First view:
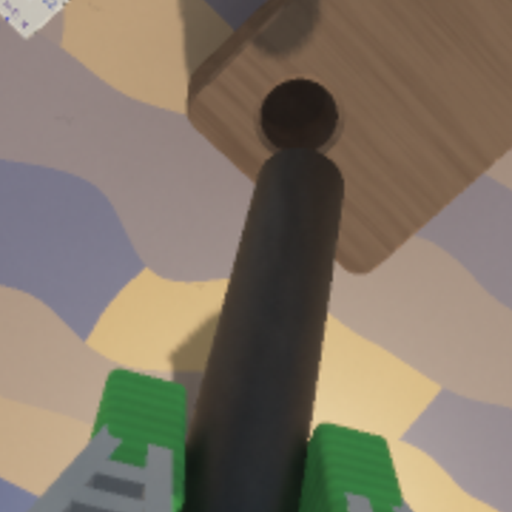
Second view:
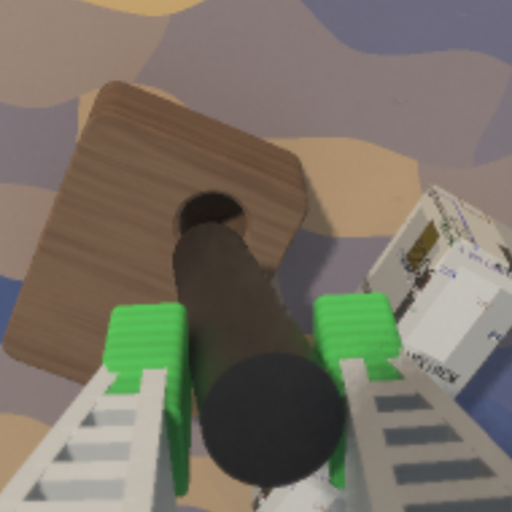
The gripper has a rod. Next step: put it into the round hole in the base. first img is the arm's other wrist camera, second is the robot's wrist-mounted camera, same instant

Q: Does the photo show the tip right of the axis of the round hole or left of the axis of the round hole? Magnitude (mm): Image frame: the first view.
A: 3.5 mm left
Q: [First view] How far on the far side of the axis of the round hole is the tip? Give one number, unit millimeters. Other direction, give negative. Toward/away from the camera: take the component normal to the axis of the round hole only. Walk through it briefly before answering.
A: The first view: tip at (300, 186), round hole at (299, 118)
The second view: tip at (210, 260), round hole at (212, 226)
Let g be the gap along the axis, d the offset away from the first view's camera, and s the offset to the right in the first view
s ≈ -3.5 mm
In the first view it looks 11.0 mm out along the axis: 0.25 g + 0.97 d + 0.03 s = 11.0
In the second view it looks 6.6 mm out along the axis: 0.43 g - 0.69 d + 0.58 s = 6.6
Solving: g = 27.2 mm, d = 4.4 mm
Answer: 4.4
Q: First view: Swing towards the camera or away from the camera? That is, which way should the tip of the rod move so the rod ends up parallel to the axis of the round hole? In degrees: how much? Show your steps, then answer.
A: Tip at (300, 186)
50 mm back along its center line: (259, 385)
If it were straight, that would be at (334, 308)
The difference has a component of 60.3 px away from the camera
At about 6.93 px/mm, that's 60.3 / 6.93 = 8.7 mm
Its back end leans asin(8.7 / 50) = 10° that way, so its tip points towards the camera
Answer: 10° away
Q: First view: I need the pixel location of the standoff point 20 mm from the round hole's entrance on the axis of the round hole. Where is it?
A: (309, 145)
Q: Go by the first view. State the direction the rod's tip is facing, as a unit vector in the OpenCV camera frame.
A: [0.14, -0.69, 0.71]
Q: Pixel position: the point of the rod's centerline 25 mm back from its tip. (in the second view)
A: (221, 288)
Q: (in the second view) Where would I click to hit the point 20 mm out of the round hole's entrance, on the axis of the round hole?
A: (211, 269)
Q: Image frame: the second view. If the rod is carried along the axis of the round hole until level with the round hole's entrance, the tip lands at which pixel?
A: (212, 203)
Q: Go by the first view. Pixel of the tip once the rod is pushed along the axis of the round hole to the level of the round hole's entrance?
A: (288, 144)
